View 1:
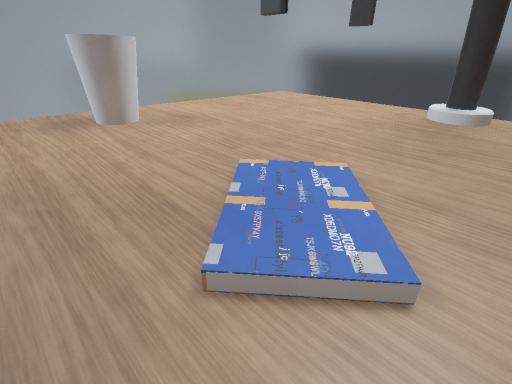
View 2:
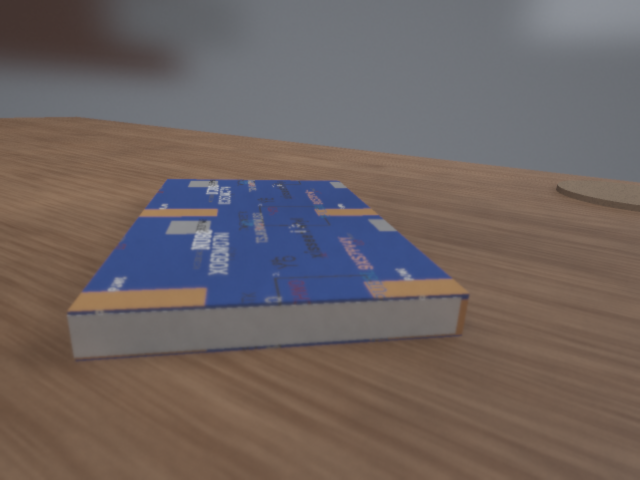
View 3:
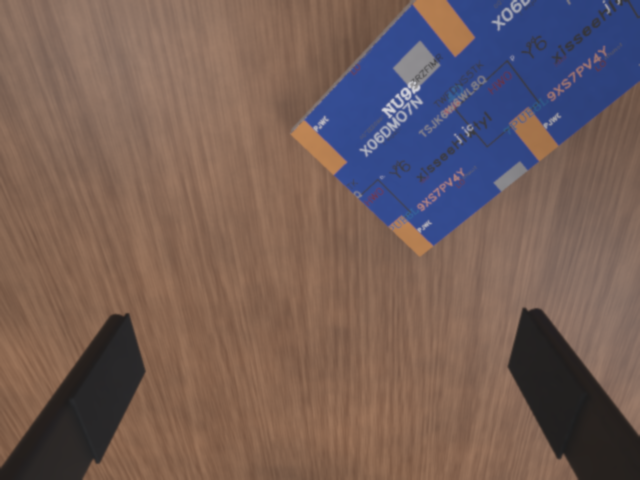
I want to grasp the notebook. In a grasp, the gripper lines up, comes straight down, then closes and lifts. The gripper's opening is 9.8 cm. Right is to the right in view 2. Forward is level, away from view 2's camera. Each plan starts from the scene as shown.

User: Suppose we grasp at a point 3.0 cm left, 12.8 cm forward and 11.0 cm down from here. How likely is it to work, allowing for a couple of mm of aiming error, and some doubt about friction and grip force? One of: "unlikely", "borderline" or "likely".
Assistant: unlikely

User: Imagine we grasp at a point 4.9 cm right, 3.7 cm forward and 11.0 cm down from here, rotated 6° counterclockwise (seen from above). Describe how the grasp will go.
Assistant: It slips out as the fingers close.
